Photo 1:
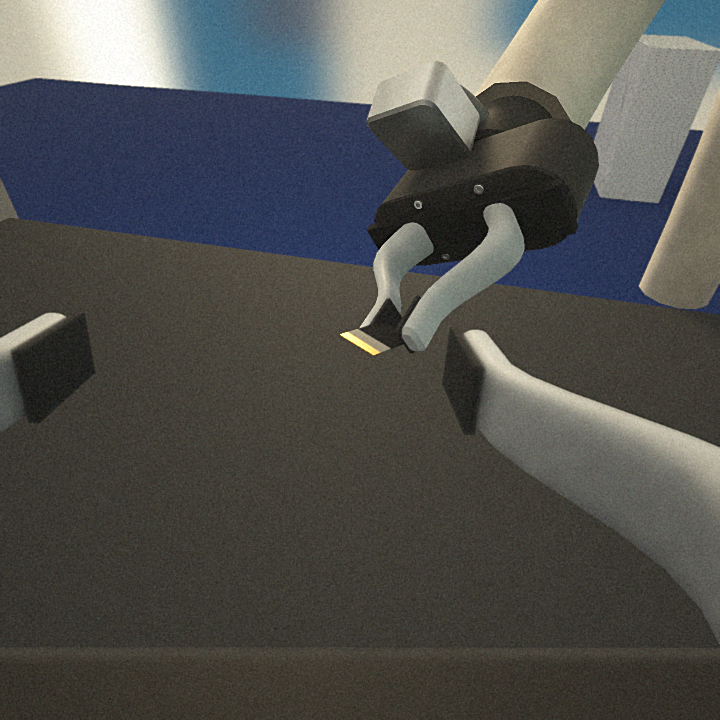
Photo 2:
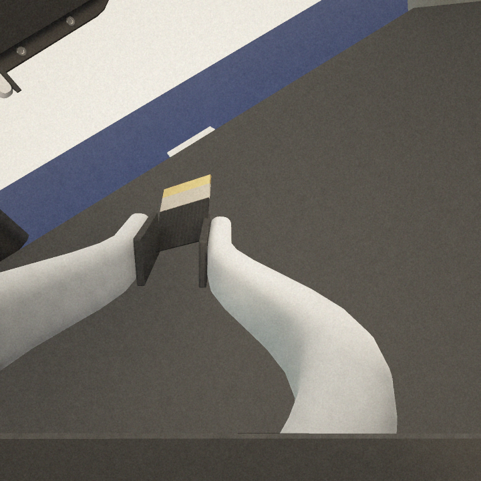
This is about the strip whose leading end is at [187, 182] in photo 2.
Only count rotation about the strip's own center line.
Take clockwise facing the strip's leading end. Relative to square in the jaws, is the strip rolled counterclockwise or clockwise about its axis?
clockwise

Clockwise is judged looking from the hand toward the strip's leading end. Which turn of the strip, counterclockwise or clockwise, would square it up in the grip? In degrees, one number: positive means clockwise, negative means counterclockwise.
27

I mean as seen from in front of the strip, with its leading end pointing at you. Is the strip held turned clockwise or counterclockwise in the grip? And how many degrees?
clockwise, 27°
